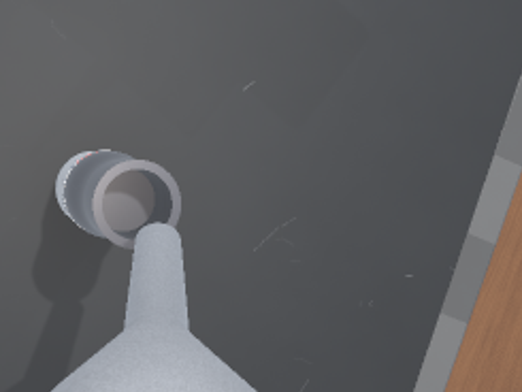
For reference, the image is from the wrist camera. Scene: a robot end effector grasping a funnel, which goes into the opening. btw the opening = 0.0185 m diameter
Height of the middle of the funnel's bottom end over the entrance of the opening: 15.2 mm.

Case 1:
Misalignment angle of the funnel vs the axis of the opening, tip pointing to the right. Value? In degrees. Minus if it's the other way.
+10

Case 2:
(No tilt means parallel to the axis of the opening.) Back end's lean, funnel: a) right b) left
b

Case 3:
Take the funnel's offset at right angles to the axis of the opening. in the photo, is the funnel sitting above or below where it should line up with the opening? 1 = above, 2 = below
2

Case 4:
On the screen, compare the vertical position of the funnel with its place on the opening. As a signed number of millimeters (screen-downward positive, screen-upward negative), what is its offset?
+8 mm

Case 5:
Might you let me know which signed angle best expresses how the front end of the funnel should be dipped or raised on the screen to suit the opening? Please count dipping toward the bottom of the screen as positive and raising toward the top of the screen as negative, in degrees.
+29°

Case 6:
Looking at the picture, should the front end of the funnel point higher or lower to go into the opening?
lower

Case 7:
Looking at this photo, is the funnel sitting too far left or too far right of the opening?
It's sitting too far right.

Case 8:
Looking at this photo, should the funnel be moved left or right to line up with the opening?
It should be moved left.
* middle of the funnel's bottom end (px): (158, 241)
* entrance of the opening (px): (137, 204)
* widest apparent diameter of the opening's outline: 71 px
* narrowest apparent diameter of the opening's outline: 70 px
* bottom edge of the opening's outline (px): (137, 240)
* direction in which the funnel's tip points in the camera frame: [0.00, -0.49, 0.87]
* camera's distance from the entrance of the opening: 20.8 cm
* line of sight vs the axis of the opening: 10°
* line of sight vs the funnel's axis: 36°
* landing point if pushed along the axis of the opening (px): (147, 235)
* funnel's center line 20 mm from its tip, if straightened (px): (175, 251)
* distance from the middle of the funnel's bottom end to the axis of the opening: 0.009 m
